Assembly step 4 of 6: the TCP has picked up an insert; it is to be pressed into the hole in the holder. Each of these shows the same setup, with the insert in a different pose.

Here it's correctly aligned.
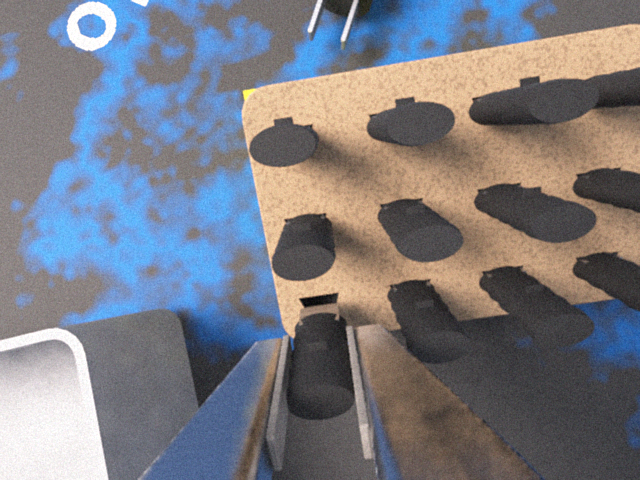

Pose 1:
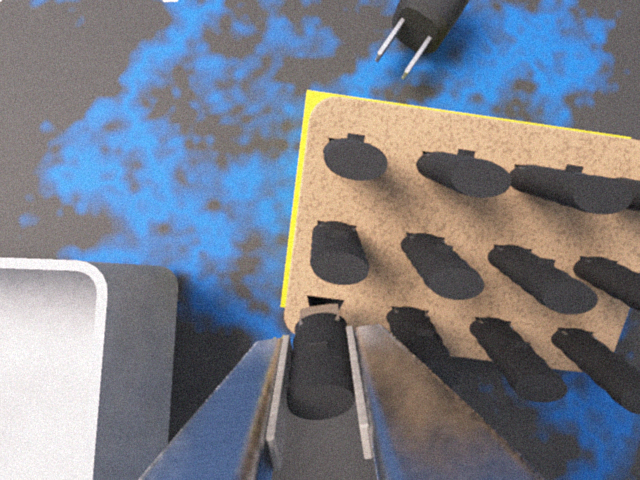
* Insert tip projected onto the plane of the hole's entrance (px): [320, 297]

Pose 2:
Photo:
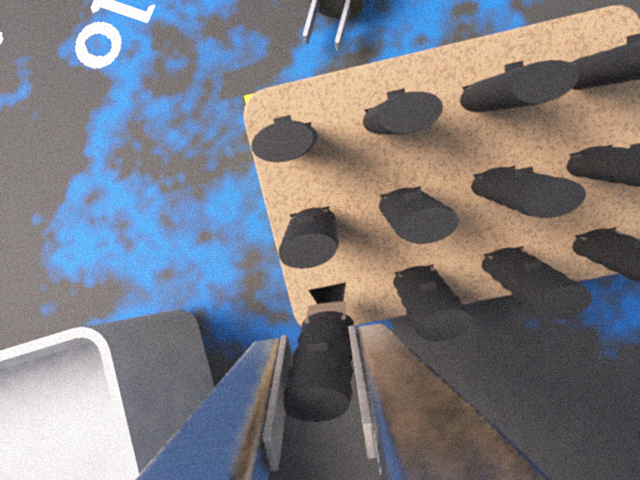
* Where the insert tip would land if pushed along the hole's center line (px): [329, 297]

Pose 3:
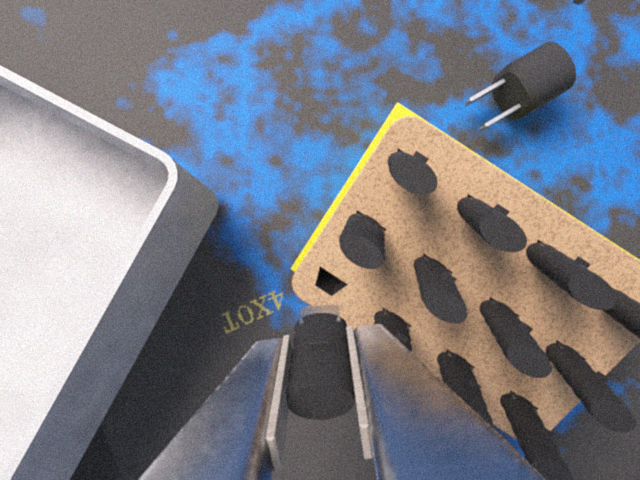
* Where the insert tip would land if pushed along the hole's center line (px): [332, 279]

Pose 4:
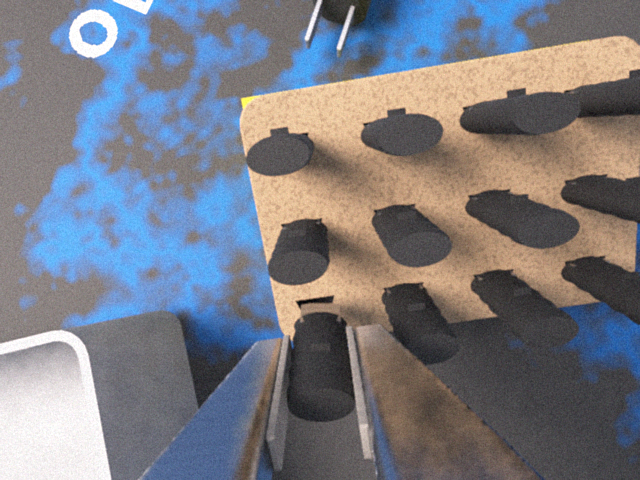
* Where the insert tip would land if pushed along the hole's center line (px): [320, 300]

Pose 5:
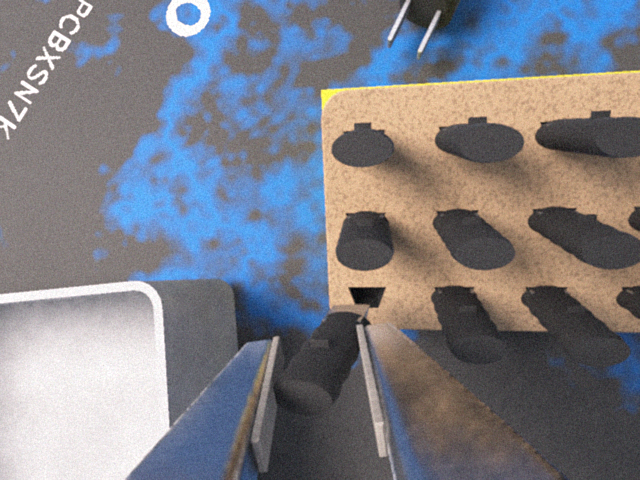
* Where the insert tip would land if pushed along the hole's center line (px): [357, 290]

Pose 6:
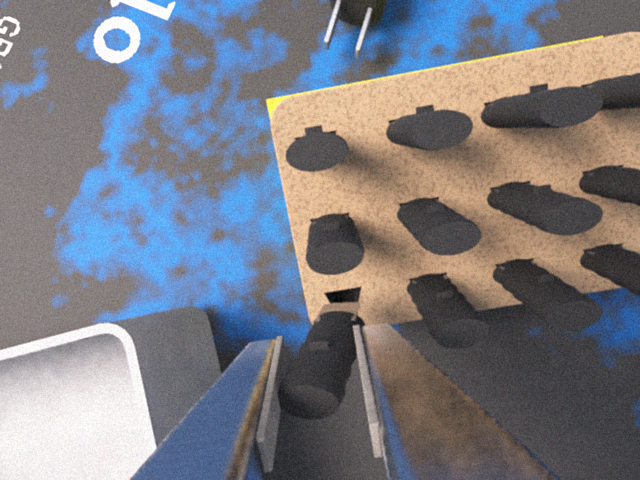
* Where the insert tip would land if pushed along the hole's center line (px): [343, 292]

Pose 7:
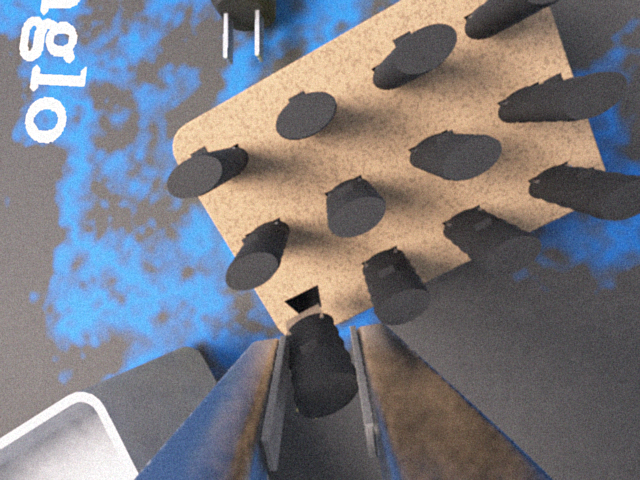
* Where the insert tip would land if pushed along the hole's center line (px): [306, 302]
